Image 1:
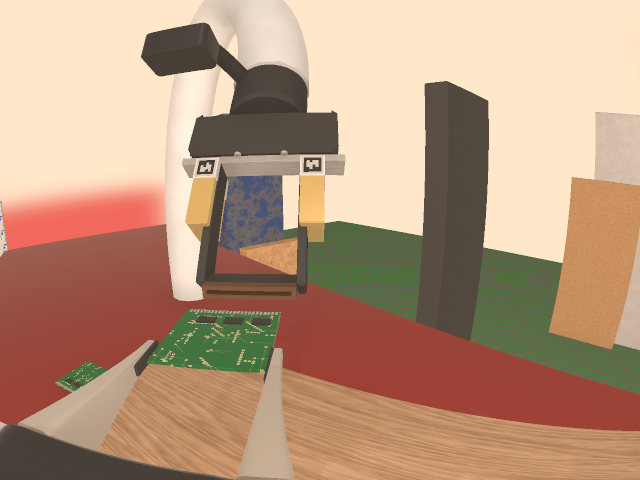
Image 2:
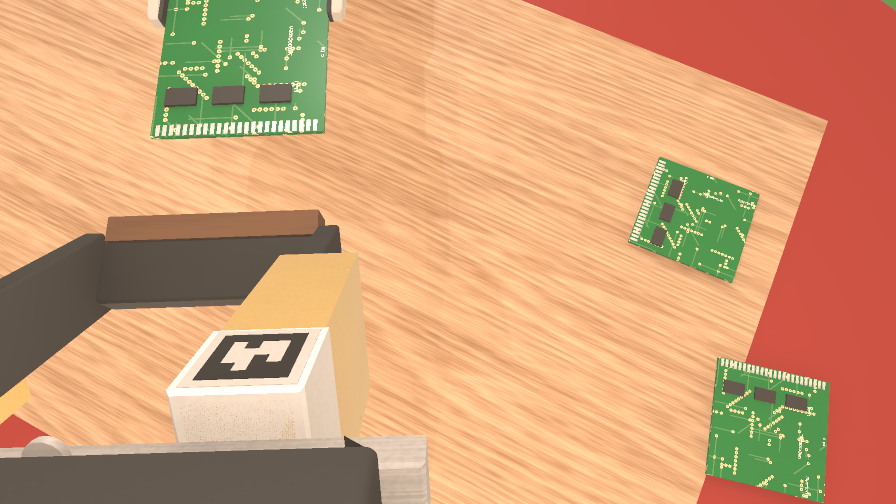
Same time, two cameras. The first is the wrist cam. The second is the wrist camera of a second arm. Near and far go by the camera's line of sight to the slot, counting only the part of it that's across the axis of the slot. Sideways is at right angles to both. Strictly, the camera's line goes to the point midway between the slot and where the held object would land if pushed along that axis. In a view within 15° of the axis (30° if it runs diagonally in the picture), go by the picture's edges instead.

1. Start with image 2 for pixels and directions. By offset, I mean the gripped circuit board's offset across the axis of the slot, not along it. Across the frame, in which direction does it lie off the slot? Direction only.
right

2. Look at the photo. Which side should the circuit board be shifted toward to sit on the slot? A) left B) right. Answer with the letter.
A
